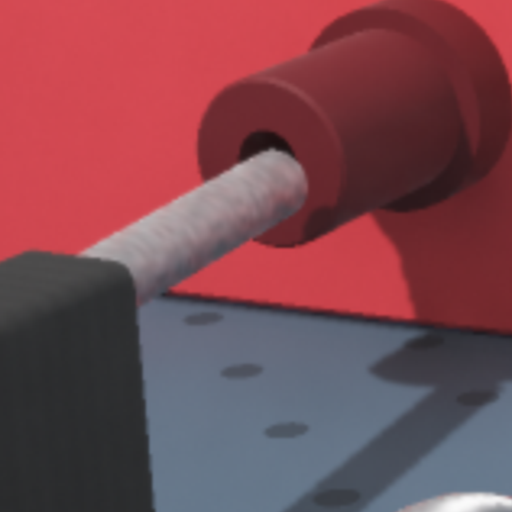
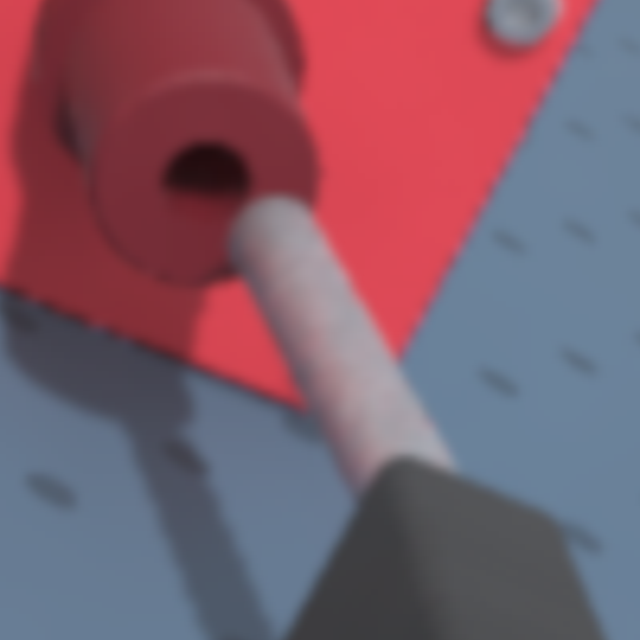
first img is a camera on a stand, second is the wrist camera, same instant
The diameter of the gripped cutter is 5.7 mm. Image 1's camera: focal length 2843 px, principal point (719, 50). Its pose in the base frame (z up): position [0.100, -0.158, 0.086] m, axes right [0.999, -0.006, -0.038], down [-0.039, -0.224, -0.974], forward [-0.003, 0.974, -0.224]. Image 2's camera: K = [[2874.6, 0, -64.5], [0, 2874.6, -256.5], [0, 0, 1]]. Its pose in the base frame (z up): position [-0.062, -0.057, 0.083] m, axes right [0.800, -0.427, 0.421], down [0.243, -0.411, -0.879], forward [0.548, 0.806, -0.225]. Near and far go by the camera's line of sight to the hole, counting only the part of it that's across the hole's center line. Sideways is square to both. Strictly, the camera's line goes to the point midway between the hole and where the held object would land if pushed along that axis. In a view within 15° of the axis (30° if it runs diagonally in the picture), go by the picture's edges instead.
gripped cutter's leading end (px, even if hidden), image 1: (279, 181)
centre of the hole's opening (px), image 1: (268, 163)
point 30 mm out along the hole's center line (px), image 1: (41, 264)
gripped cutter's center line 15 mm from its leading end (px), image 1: (190, 233)
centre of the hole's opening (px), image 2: (206, 182)
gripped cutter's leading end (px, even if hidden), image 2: (270, 235)
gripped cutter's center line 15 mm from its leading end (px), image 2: (335, 356)
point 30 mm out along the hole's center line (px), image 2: (277, 408)
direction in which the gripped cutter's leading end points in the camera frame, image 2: [-0.15, -0.31, 0.94]
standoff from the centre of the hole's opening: 4.2 mm
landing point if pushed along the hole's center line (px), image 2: (260, 207)
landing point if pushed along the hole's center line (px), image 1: (307, 168)
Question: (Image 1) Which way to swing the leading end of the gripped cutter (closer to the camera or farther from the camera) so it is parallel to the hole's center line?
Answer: closer
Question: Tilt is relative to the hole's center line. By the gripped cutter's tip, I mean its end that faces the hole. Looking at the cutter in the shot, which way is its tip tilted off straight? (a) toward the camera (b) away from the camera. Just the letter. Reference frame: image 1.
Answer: b
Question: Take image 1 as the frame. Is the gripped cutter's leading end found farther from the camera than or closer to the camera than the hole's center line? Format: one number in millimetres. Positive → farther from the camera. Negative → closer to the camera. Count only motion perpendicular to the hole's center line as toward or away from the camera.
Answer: -3.6
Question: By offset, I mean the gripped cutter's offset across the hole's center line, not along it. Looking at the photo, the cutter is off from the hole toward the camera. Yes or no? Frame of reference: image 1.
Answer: Yes
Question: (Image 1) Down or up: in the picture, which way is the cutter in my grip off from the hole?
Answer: down
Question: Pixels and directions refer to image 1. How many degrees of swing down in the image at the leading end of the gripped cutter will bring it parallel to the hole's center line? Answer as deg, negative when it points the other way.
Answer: 3
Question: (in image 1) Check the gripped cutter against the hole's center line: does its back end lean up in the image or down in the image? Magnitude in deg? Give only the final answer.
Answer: 3 deg down
